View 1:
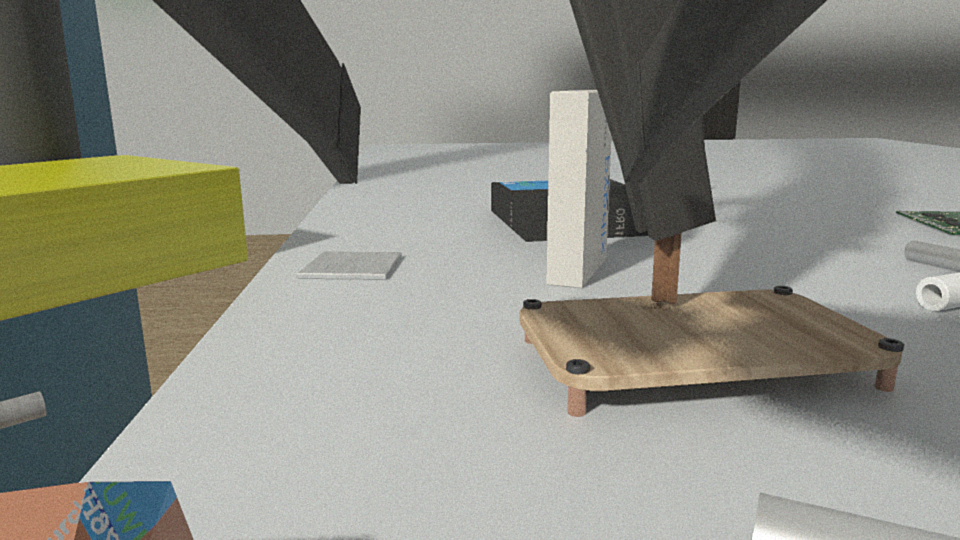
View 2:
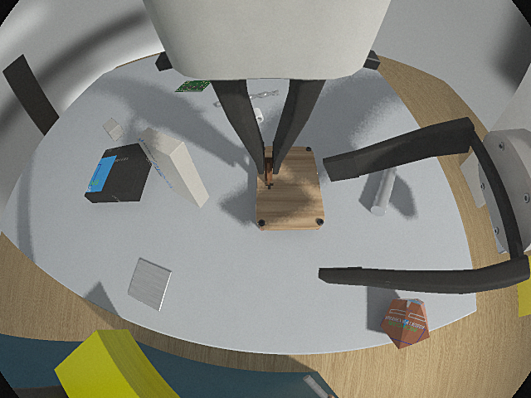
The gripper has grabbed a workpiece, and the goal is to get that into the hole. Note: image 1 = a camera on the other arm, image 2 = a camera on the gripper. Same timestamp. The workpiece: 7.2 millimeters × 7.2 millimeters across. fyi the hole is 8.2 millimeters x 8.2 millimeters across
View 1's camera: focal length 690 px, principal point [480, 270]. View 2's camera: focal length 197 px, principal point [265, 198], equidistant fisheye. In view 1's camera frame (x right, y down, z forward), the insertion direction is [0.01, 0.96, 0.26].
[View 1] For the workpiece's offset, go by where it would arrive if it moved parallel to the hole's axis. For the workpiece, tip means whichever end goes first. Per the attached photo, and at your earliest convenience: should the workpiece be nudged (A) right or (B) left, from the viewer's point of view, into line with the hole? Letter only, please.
B
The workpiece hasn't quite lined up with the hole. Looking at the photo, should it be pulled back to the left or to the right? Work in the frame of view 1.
It should be pulled back to the left.
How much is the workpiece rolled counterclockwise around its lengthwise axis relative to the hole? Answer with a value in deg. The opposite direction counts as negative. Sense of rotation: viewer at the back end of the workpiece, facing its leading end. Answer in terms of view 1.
0
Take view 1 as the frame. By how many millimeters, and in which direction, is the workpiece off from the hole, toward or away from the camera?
2.1 mm away from the camera
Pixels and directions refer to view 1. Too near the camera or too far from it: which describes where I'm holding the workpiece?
Too far from it.
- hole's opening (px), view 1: [654, 306]
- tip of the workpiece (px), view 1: [662, 301]
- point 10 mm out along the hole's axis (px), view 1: [656, 278]
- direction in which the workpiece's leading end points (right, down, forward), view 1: [0.01, 0.96, 0.26]
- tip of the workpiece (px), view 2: [268, 182]
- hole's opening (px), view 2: [269, 185]
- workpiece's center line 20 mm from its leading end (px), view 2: [268, 170]
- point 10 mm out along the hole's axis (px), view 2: [269, 180]
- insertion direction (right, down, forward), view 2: [0.01, 0.50, 0.86]
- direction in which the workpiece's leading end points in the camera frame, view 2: [0.01, 0.50, 0.86]
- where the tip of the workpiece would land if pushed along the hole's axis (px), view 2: [268, 183]
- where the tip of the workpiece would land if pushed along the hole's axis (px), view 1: [661, 305]
